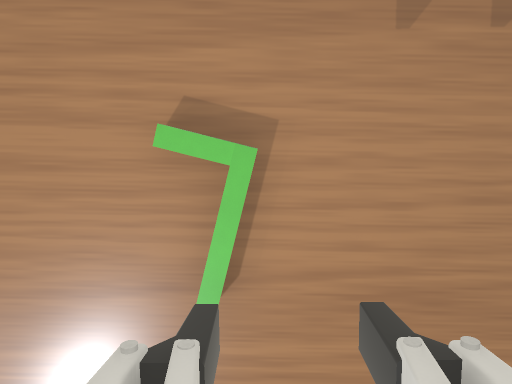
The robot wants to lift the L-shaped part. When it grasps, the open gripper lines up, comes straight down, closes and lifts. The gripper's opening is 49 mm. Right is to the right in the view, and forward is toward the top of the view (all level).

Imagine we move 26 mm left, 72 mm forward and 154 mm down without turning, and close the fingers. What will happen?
A finger hits the L-shaped part on the way in.
